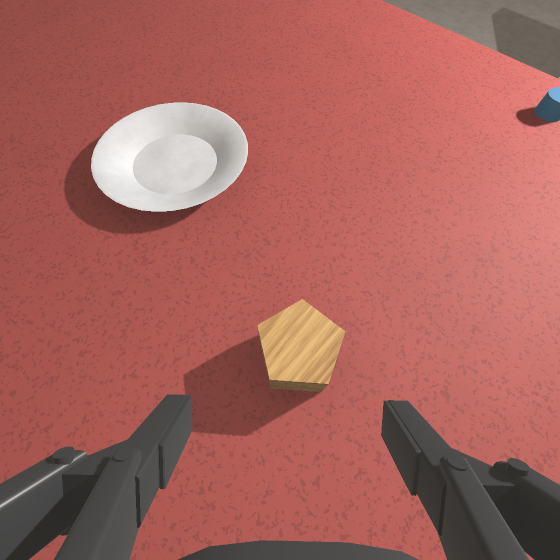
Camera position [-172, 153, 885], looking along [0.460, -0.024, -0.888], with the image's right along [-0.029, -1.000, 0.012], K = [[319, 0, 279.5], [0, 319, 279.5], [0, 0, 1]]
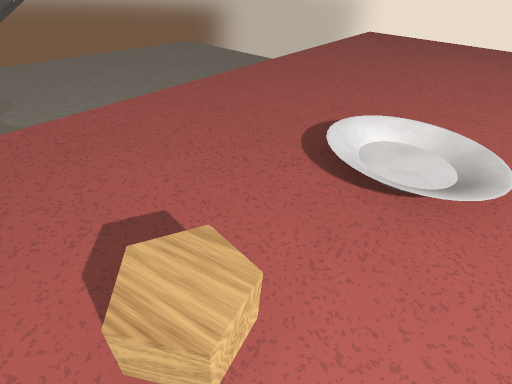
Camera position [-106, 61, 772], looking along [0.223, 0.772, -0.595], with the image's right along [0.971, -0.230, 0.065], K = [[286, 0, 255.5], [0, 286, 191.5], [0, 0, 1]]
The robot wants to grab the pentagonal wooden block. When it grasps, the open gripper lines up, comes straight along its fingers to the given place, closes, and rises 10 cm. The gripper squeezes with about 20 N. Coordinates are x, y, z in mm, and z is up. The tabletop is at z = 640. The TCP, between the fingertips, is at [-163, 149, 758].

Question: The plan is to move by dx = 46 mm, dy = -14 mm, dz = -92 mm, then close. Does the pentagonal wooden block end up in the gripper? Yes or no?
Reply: Yes

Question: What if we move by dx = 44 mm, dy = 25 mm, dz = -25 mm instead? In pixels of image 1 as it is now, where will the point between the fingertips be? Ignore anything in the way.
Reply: [231, 325]

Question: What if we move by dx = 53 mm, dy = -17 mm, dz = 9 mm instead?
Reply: [323, 276]
